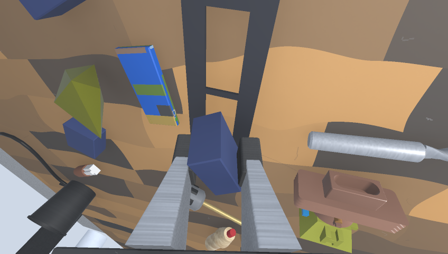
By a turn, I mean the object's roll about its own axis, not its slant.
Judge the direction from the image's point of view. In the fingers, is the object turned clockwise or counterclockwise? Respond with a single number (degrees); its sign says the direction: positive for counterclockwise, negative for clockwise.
21.9
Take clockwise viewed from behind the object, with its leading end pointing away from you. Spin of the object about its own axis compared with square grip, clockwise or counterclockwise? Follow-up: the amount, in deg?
Counterclockwise, 21.9°
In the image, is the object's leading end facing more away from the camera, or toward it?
Away
